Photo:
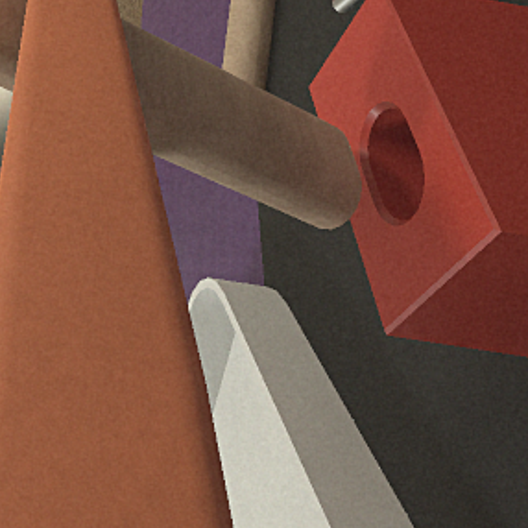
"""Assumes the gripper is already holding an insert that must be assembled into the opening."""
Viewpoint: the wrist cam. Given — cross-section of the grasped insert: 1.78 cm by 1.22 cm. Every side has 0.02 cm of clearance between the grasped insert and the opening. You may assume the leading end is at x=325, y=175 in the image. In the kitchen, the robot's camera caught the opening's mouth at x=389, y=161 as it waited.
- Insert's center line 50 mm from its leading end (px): x=71, y=54
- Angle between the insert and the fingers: 89°
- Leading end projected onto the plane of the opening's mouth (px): x=370, y=182
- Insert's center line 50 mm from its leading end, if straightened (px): x=24, y=124
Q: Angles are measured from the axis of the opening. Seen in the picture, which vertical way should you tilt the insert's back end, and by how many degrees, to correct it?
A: Down, 13°
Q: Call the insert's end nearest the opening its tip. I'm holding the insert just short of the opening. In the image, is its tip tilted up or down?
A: Down
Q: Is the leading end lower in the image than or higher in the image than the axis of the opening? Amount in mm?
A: Lower, 3.8 mm
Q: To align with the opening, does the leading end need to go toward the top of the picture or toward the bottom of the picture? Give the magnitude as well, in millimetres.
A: Up, 3.8 mm
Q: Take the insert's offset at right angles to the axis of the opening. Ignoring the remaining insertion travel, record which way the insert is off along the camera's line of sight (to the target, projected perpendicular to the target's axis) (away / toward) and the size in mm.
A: Away, 4.9 mm
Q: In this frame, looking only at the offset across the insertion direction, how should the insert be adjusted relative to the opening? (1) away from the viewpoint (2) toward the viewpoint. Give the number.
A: 2
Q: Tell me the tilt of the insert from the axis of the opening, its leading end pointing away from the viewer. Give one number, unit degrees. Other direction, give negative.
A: 17
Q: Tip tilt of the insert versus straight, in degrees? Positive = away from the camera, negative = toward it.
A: +17°
